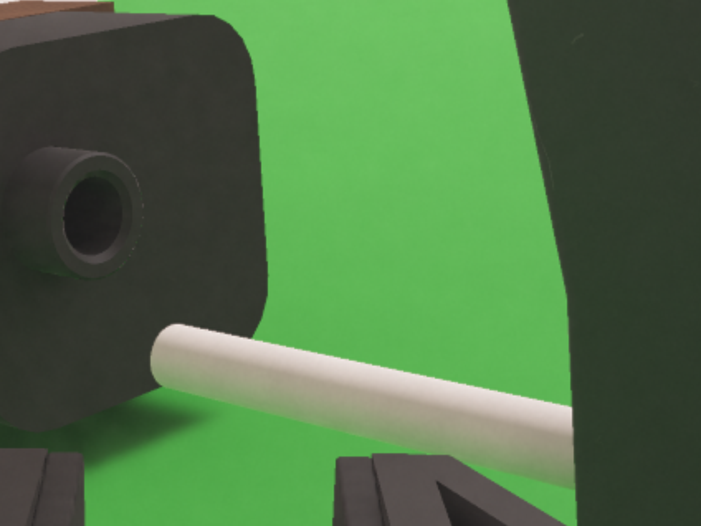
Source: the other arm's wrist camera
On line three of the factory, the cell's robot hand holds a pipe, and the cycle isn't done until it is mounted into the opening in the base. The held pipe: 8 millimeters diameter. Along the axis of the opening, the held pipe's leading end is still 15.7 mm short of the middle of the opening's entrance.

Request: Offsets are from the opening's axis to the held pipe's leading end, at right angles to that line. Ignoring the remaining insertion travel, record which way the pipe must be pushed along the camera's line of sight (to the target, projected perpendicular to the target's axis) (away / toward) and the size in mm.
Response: Toward, 2.3 mm

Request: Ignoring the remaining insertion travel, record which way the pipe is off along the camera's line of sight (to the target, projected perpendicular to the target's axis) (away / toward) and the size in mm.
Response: Away, 2.3 mm

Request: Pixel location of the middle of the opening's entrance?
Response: (98, 217)

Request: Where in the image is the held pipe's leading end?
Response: (173, 356)

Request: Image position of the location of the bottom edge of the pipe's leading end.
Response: (167, 387)

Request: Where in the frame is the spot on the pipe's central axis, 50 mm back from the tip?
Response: (518, 436)

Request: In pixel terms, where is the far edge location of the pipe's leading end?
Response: (195, 359)

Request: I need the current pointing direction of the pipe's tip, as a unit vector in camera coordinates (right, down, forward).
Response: [-0.72, -0.18, 0.67]

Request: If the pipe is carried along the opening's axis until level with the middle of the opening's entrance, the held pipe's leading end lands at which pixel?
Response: (89, 336)
